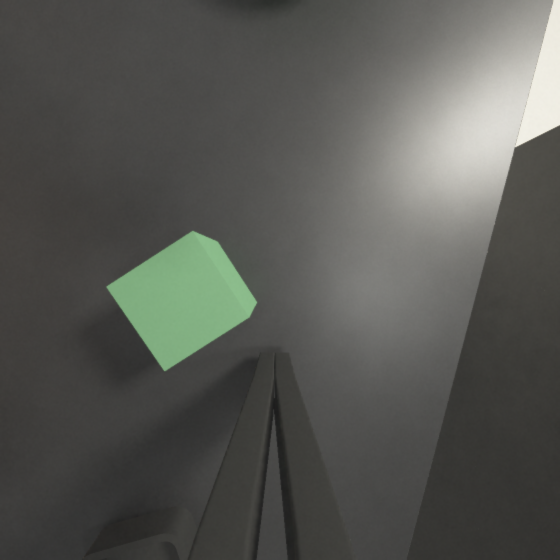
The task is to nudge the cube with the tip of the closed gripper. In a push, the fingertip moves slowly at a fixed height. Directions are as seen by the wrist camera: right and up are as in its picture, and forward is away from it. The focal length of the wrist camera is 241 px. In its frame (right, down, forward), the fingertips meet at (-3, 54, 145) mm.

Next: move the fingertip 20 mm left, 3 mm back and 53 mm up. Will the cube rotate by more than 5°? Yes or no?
Yes

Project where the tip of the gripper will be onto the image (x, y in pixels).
(240, 281)

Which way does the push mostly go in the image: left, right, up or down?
up
